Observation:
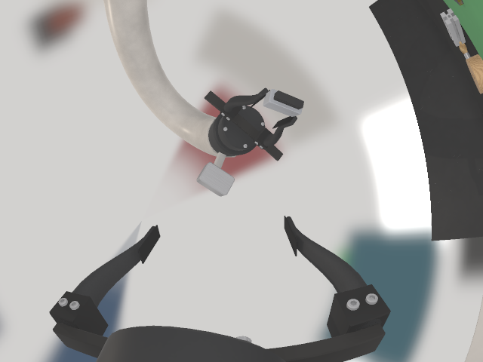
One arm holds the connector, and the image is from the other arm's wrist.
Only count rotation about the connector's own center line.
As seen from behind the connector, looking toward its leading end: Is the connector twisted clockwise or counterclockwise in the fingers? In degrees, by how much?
25° clockwise
